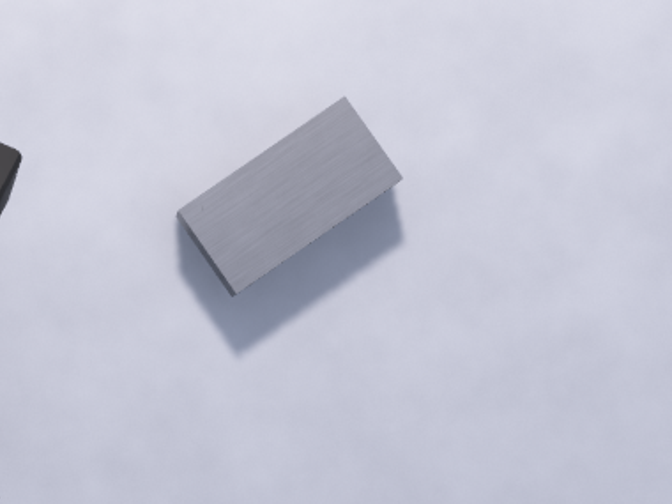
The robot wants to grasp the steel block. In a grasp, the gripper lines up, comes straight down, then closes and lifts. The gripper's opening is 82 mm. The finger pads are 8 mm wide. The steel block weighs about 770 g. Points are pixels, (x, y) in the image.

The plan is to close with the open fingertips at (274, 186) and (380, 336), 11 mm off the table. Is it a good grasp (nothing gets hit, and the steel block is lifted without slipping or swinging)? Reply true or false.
false
